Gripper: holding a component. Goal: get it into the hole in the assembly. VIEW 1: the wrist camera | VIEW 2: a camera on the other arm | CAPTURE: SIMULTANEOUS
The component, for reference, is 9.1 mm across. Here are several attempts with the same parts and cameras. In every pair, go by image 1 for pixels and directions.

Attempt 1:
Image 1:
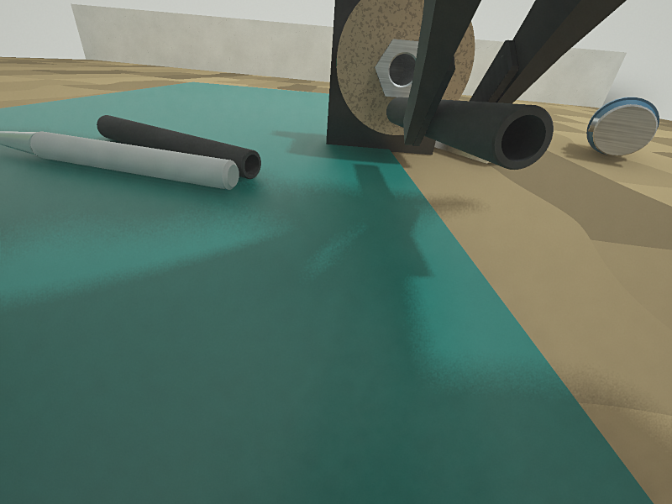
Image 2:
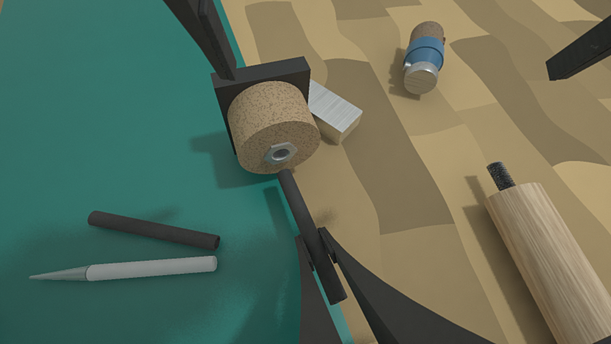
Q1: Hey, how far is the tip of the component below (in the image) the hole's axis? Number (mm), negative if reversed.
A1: +12.8
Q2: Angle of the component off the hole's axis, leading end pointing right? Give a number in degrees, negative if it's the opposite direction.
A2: -4
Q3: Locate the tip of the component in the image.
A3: [398, 111]
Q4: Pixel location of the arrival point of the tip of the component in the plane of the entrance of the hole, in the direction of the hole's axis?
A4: [396, 109]
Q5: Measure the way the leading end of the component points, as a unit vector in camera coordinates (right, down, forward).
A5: [-0.06, -0.45, 0.89]
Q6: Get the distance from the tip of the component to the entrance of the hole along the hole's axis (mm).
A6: 5.3

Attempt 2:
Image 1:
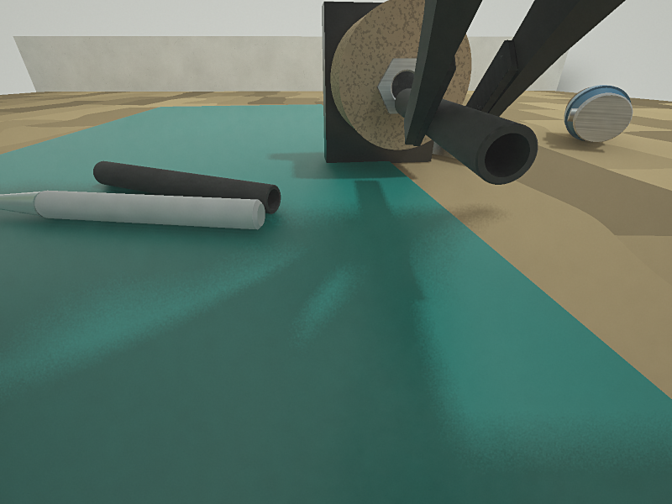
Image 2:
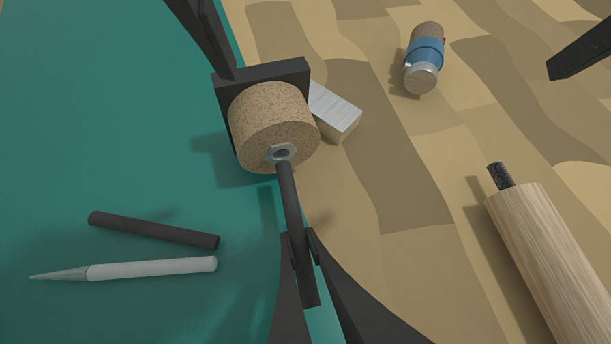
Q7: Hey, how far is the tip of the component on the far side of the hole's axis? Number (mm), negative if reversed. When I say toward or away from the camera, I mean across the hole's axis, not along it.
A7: +0.9
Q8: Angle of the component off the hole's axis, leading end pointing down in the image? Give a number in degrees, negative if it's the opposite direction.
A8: -2
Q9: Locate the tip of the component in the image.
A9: [407, 102]
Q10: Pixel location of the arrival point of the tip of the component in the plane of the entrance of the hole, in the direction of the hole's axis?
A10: [404, 101]
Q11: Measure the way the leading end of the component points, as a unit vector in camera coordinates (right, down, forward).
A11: [0.00, -0.51, 0.86]
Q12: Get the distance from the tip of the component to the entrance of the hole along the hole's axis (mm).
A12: 3.8

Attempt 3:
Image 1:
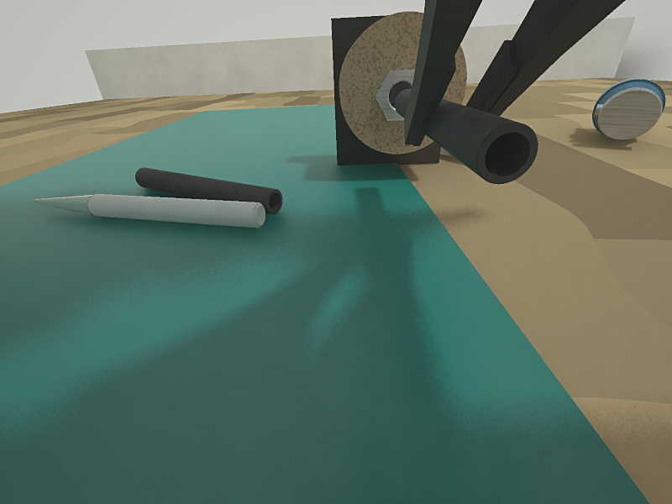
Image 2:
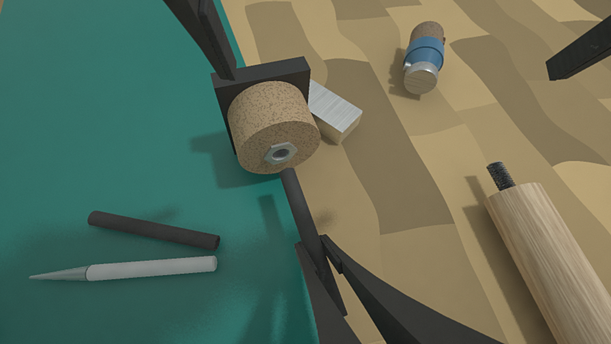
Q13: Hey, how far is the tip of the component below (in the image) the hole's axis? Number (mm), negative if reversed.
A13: +1.5
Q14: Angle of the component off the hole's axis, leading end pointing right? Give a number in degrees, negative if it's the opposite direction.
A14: 0
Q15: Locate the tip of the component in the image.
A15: [407, 103]
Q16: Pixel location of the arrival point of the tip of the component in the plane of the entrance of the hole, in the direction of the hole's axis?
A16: [401, 100]
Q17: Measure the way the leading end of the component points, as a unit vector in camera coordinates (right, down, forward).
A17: [0.00, -0.51, 0.86]
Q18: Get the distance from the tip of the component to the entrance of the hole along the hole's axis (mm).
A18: 11.2

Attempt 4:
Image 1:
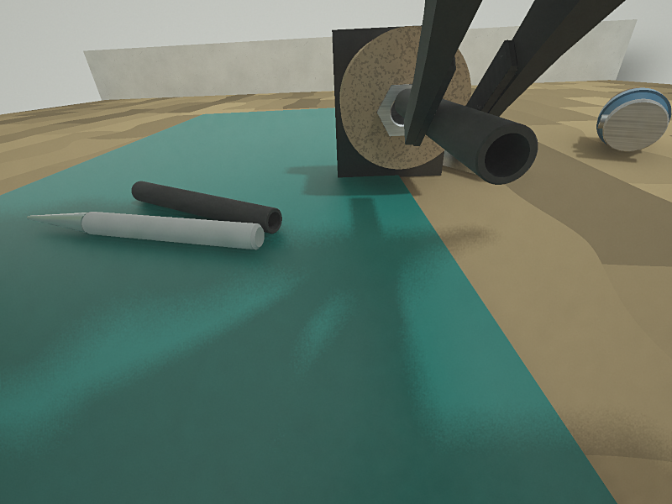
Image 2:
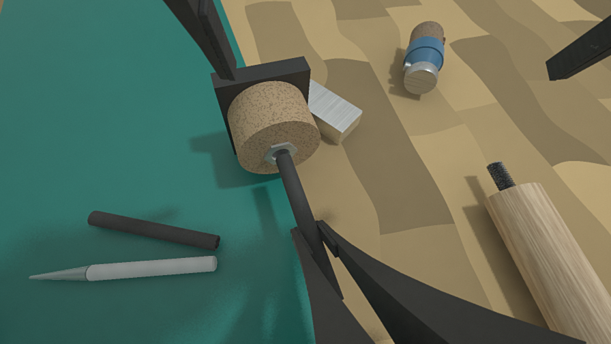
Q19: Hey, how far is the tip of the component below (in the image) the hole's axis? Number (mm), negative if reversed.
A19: -3.4
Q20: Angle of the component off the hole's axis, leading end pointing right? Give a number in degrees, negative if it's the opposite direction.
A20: 0
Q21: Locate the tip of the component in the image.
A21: [407, 102]
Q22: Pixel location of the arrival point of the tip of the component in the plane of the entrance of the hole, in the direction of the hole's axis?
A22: [404, 101]
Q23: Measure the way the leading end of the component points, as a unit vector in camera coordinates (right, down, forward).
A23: [0.00, -0.51, 0.86]
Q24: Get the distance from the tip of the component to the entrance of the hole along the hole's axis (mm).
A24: 5.0
